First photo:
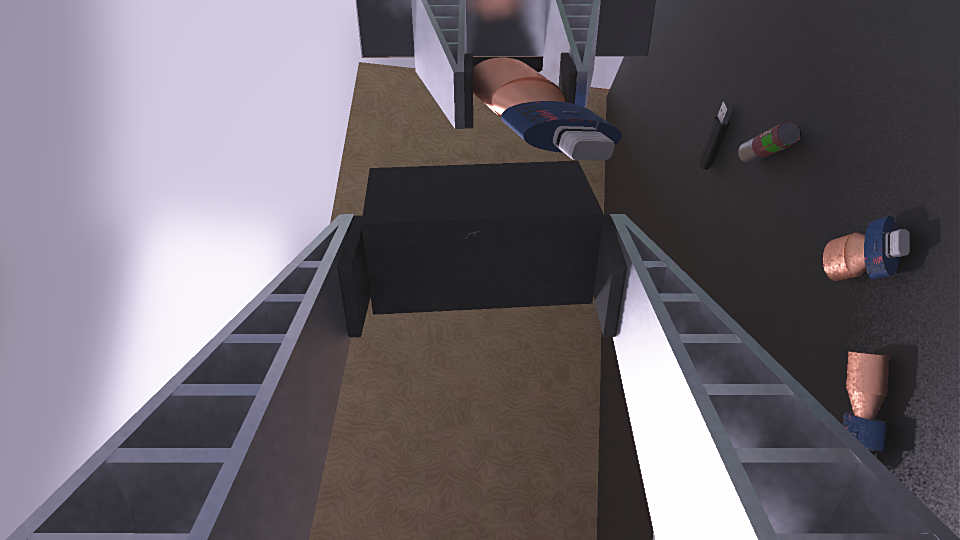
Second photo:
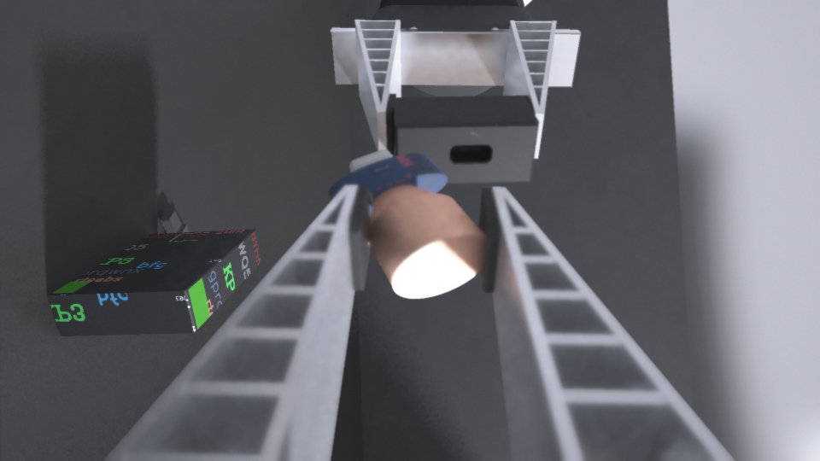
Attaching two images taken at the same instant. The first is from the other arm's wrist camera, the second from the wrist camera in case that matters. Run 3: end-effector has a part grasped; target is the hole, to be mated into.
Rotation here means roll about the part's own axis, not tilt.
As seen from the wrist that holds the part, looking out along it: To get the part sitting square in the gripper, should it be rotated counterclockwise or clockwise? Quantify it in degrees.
Clockwise, 11°
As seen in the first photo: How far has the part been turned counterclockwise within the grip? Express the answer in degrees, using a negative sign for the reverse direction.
-11
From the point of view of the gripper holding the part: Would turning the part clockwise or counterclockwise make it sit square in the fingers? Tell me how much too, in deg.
Clockwise, 11°
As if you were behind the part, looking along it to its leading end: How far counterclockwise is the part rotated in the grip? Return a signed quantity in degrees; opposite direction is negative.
+11
